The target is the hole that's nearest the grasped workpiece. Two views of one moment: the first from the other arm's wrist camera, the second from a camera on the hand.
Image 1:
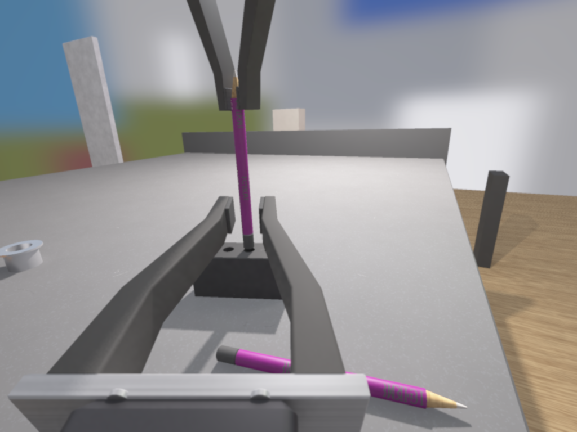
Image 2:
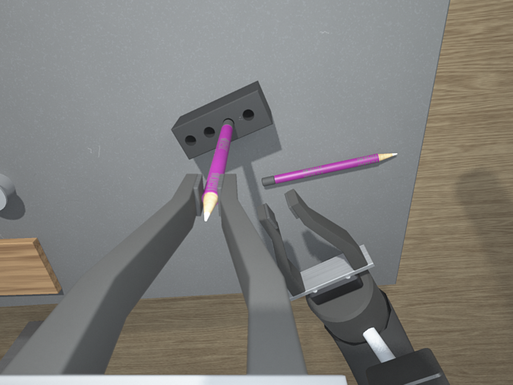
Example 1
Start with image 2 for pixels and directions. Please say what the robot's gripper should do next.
It's lined up and straight, so guide it straight in.
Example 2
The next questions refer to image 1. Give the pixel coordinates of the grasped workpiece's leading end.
(249, 247)
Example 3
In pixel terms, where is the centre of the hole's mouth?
(249, 249)
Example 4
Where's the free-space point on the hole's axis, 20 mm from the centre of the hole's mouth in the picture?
(247, 227)
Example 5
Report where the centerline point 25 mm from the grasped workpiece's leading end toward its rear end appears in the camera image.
(246, 220)
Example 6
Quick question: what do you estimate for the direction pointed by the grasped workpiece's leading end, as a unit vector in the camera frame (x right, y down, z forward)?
[0.03, 0.95, 0.31]
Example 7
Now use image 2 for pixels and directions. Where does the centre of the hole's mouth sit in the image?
(228, 123)
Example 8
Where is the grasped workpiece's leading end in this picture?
(228, 124)
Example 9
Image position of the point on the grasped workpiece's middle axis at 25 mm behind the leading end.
(225, 135)
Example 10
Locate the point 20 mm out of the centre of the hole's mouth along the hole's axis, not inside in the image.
(226, 131)
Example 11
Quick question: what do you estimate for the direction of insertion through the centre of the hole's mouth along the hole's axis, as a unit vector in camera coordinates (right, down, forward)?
[0.00, -0.50, 0.86]
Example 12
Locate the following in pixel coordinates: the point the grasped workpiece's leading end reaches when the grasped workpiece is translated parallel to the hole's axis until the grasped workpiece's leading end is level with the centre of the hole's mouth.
(228, 123)
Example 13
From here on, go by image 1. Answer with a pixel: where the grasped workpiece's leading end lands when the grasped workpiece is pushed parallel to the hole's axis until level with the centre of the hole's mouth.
(249, 249)
